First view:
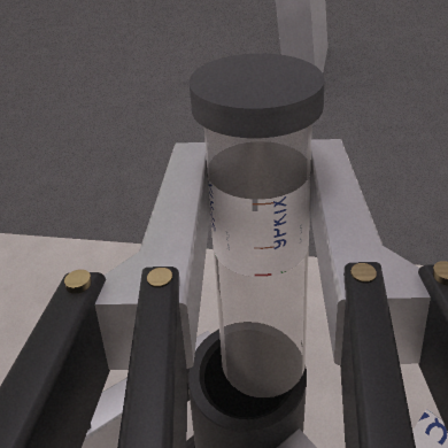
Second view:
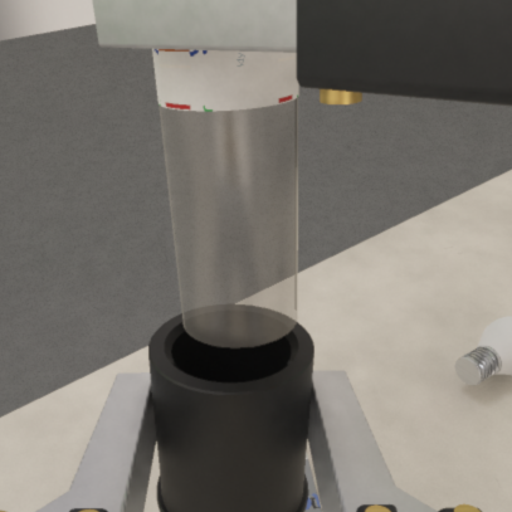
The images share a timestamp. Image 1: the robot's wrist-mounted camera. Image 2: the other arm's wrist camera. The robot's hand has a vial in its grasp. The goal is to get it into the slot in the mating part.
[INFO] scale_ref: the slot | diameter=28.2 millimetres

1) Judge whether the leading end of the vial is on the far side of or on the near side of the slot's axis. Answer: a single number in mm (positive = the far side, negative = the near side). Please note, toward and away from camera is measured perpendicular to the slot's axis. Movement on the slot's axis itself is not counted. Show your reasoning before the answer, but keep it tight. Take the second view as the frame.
The second view: tip at [240, 321], slot at [231, 343]
The first view: tip at [263, 360], slot at [247, 371]
Let g be the gap along the axis, d the offset away from the second view's camera, and s the offset to the right in the second view
s ≈ 2.1 mm
In the second view it looks 5.2 mm out along the axis: 0.84 g + 0.54 d = 5.2
In the first view it looks 5.4 mm across the axis (right is positive): 0.78 d + 0.62 s = 5.4
Solving: g = 2.8 mm, d = 5.3 mm
Final answer: +5.3

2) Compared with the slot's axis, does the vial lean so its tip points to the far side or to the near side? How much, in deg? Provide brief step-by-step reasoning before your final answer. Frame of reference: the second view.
If it were straight, the vial would be seen about 60° from end-on
It's seen about 61° from end-on
Its tail end leans 61 - 60 = 1° to the far side, so its tip points to the near side
Final answer: 1° to the near side

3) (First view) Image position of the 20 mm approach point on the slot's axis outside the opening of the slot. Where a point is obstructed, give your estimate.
[246, 330]

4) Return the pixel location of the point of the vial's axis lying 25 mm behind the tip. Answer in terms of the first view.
[262, 304]

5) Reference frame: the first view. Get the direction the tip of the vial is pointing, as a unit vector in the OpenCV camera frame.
[0.03, 0.89, 0.45]

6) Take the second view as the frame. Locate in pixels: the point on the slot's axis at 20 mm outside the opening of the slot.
[230, 264]

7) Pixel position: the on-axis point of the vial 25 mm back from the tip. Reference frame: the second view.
[234, 220]

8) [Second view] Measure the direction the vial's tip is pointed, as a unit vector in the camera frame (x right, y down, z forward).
[0.05, 0.86, 0.51]

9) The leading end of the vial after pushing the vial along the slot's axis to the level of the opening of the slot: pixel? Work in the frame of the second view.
[240, 331]

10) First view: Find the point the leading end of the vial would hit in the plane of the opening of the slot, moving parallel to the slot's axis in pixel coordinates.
[263, 366]
